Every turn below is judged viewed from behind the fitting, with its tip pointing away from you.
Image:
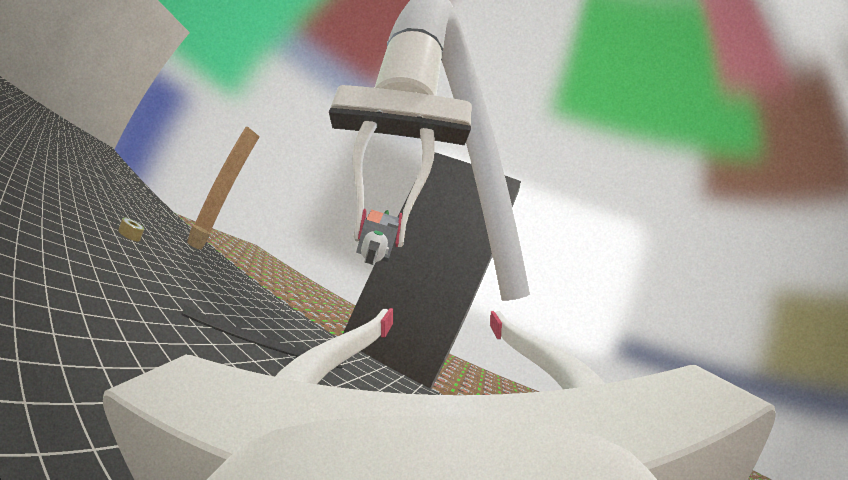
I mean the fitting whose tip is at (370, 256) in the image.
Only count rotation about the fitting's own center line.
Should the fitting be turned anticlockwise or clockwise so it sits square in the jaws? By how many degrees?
10 degrees clockwise
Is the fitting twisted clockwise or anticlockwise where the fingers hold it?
anticlockwise
